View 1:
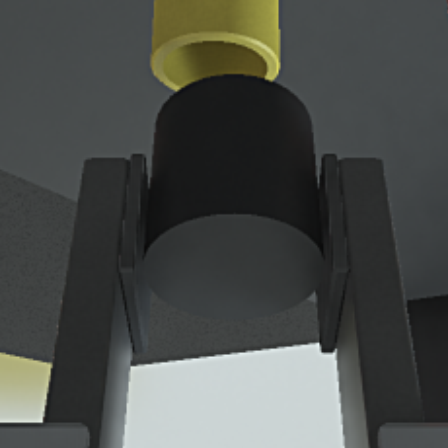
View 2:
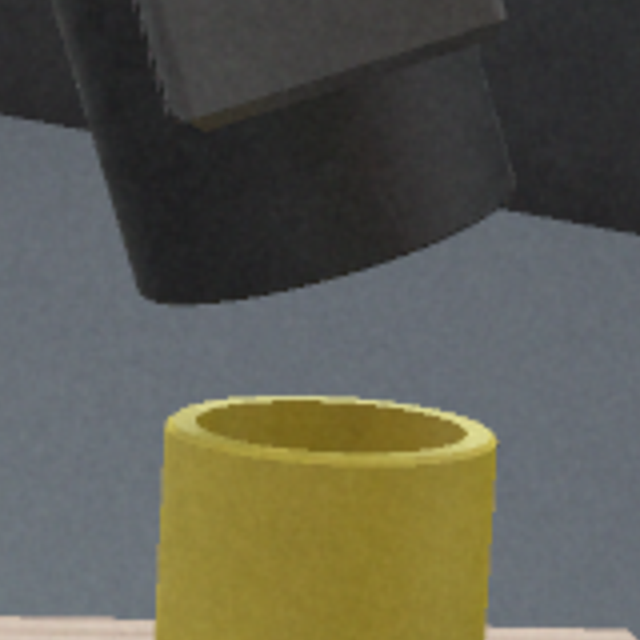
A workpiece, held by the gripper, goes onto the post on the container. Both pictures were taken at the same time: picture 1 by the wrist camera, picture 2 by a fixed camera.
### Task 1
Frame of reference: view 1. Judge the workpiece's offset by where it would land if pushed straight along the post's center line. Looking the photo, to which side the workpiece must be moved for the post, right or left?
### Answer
Left

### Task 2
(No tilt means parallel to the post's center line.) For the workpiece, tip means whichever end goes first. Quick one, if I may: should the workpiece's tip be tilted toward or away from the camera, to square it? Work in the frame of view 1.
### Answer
Toward

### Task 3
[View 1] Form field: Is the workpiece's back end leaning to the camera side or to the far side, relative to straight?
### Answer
The back end leans 19.0° to the camera side.
